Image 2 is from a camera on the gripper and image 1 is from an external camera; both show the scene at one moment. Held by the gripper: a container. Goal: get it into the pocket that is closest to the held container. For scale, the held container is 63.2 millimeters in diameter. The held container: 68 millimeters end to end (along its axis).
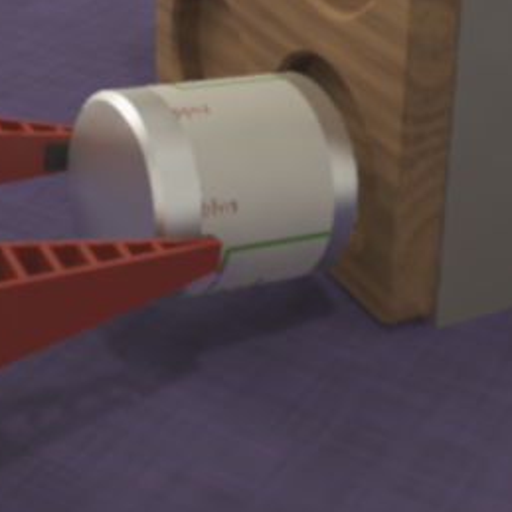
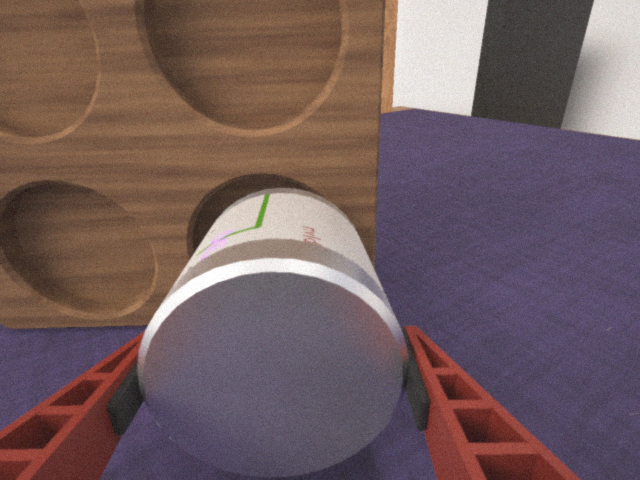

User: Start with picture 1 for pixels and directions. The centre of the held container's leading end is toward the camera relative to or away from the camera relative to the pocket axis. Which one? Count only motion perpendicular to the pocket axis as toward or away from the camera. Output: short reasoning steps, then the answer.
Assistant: Picture 1: leading end at [302, 172], pocket at [318, 154]
Picture 2: leading end at [284, 264], pocket at [267, 251]
Let g be the gap along the axis, d the offset away from picture 1's camera, and s the offset downward in picture 1
s ≈ 4.4 mm
In picture 1 it looks 6.1 mm out along the axis: 0.89 g + 0.46 d = 6.1
In picture 2 it looks 7.8 mm across the axis (right is positive): -0.66 d + 0.75 s = 7.8
Solving: g = 10.4 mm, d = -6.8 mm
=> Toward

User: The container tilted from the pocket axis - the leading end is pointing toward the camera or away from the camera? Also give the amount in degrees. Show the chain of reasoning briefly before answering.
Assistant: If it were straight, the container would be seen about 63° from end-on
It's seen about 57° from end-on
Its rear end leans 63 - 57 = 6° toward the camera, so its leading end points away from the camera
=> Away, 6°

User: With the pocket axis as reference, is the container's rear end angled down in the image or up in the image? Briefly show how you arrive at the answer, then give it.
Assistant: Leading end at [302, 172]
50 mm back along its center line: [162, 191]
If it were straight, that would be at [156, 203]
The difference has a component of 10.8 px up in the image
At about 3.36 px/mm, that's 10.8 / 3.36 = 3.2 mm
Its rear end leans asin(3.2 / 50) = 4° that way, so its leading end points down in the image
=> Up
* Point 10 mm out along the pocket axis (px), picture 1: [290, 160]
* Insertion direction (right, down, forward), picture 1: [0.93, -0.16, 0.34]
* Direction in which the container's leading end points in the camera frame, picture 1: [0.90, -0.08, 0.43]
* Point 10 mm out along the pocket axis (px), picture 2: [264, 263]
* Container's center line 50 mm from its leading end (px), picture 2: [279, 340]
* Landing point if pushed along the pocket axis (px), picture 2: [286, 251]
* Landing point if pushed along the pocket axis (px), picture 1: [330, 165]
